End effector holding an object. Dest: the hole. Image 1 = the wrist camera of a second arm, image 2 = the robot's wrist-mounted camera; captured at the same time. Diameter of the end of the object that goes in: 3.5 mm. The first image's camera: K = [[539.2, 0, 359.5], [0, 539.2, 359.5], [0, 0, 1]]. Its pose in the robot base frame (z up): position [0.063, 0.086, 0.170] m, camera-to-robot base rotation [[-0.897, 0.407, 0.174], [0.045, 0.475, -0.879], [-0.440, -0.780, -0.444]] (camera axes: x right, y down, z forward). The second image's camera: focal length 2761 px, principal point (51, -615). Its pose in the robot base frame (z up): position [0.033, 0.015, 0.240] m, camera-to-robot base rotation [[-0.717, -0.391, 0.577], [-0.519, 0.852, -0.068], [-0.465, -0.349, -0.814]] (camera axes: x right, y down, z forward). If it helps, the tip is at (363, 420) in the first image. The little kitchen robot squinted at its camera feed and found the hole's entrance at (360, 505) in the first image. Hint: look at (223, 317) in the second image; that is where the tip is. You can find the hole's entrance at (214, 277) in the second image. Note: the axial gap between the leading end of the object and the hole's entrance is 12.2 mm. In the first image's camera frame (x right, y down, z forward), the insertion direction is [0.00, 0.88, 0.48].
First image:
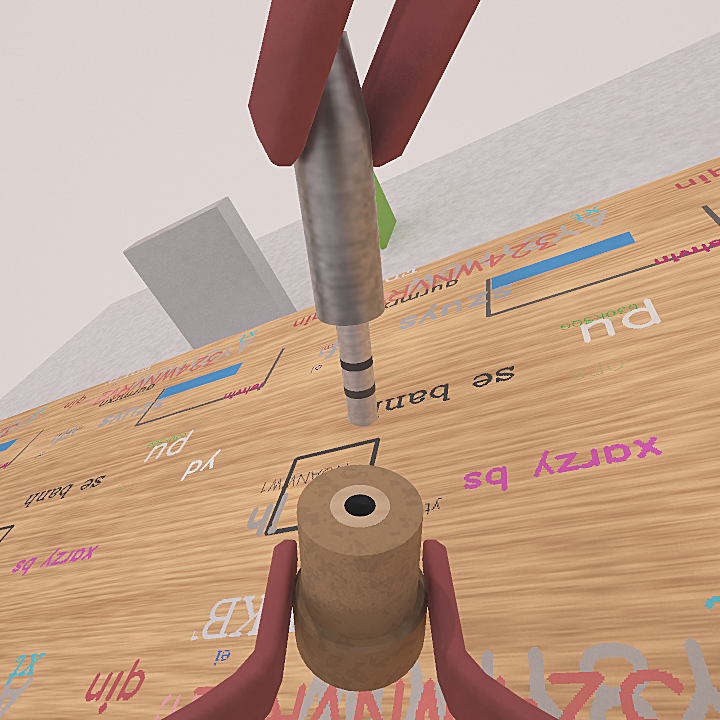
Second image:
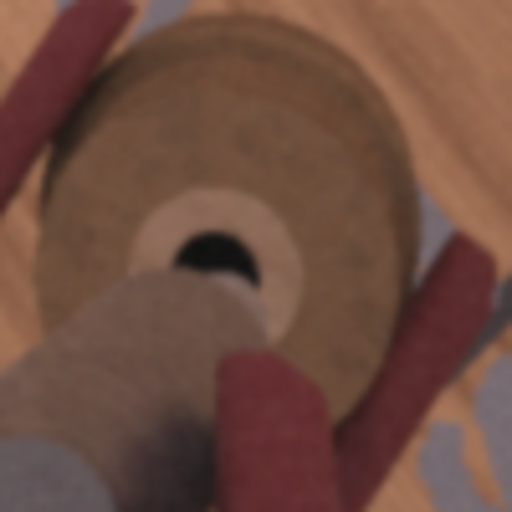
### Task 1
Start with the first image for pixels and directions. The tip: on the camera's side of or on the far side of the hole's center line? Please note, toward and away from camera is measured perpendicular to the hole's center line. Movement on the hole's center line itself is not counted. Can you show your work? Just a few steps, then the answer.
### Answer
Tip at (363, 420), hole at (360, 505)
Gap along the axis ≈ 12.2 mm
Pushed straight in, it lands at (363, 500)
Its miss has a component of 5.4 px away from the camera
Scale that way ≈ 5.61 px/mm
Offset = 5.4 / 5.61 = 1.0 mm
Final answer: Far side
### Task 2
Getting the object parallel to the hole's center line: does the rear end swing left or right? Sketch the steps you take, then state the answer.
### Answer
Tip at (363, 420)
30 mm back along its center line: (331, 147)
If it were straight, that would be at (364, 144)
The difference has a component of 33.0 px left
At about 11.16 px/mm, that's 33.0 / 11.16 = 3.0 mm
Its rear end leans asin(3.0 / 30) = 6° that way, so its tip points right
Final answer: Right
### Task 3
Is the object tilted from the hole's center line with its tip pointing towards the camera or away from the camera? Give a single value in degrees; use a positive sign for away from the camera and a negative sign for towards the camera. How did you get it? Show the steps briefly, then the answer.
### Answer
Tip at (363, 420)
30 mm back along its center line: (331, 147)
If it were straight, that would be at (364, 144)
The difference has a component of 0.6 px towards the camera
At about 1.44 px/mm, that's 0.6 / 1.44 = 0.4 mm
Its rear end leans asin(0.4 / 30) = 1° that way, so its tip points away from the camera
Final answer: 1
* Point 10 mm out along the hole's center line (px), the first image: (360, 441)
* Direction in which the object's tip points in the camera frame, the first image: [0.10, 0.87, 0.48]
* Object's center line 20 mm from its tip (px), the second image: (143, 406)
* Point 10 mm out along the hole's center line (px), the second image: (204, 321)
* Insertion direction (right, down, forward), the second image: [0.10, 0.14, 0.98]
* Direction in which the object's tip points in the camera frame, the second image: [0.19, 0.18, 0.96]
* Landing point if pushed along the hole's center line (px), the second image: (235, 263)
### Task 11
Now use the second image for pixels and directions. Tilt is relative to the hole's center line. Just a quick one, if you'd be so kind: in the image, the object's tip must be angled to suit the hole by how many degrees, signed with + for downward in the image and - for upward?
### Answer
-3°
